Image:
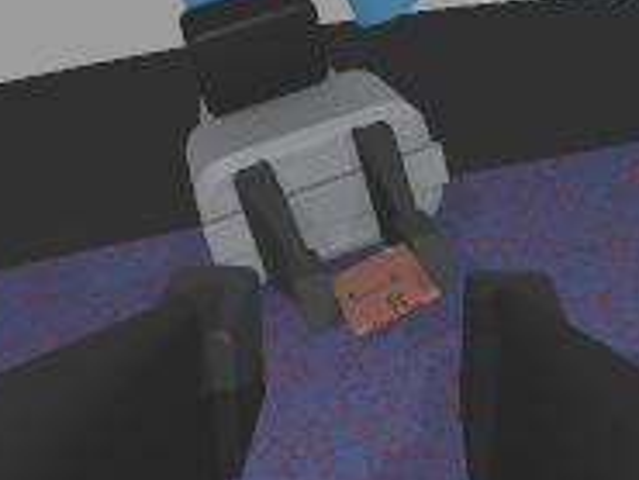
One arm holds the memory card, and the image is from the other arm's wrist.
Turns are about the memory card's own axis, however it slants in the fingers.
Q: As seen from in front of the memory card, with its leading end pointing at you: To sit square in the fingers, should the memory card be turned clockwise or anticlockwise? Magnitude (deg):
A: clockwise, 7°
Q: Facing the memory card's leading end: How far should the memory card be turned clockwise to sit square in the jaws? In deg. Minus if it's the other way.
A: 7
